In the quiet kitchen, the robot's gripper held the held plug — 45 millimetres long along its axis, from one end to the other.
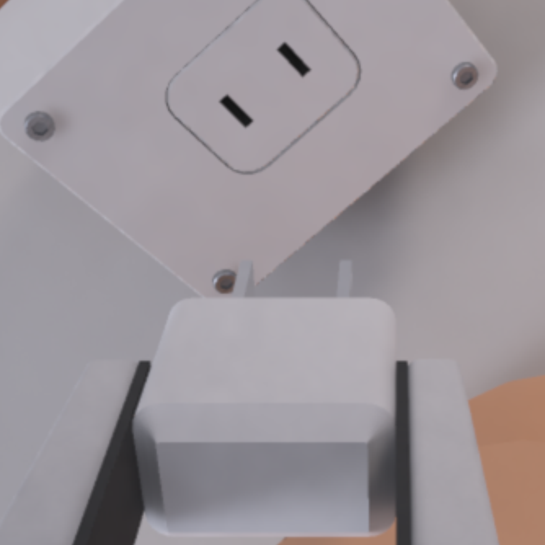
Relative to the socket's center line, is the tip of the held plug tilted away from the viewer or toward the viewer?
away
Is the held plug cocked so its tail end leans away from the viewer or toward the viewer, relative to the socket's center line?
toward
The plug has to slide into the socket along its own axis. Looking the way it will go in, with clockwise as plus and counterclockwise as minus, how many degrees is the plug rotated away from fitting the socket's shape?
+38°
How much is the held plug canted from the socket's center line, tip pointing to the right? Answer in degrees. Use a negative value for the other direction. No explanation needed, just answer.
13
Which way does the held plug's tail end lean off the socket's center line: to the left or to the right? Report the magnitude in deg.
13° left
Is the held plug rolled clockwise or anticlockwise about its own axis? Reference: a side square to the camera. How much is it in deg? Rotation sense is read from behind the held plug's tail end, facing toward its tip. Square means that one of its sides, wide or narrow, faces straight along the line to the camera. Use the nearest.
11° anticlockwise
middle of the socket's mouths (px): (265, 85)
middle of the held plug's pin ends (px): (297, 280)
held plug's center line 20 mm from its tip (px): (285, 359)
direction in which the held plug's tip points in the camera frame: [-0.01, -0.53, 0.85]
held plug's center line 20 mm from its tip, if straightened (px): (335, 373)
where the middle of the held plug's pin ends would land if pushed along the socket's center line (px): (224, 104)
